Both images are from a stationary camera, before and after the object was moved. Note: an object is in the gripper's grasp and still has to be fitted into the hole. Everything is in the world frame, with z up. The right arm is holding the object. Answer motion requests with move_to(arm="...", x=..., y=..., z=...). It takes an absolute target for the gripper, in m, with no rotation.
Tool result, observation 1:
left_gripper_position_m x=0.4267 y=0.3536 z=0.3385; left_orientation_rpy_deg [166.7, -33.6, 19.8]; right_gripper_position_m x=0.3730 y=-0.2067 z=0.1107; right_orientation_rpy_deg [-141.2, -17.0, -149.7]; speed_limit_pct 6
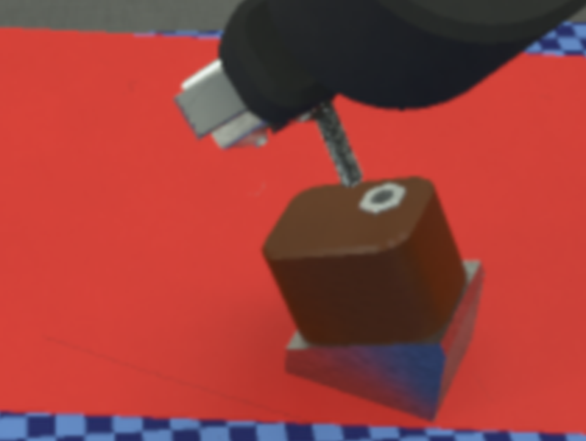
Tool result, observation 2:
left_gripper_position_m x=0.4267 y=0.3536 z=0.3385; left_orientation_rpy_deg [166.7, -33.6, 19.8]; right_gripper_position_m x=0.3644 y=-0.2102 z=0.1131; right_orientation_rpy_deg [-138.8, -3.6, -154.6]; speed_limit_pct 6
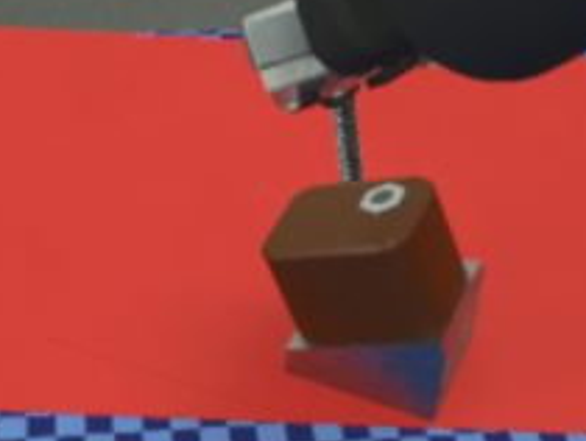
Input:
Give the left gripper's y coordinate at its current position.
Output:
0.3536 m
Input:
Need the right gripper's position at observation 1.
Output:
x=0.3730 y=-0.2067 z=0.1107
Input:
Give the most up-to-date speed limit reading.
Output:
6%
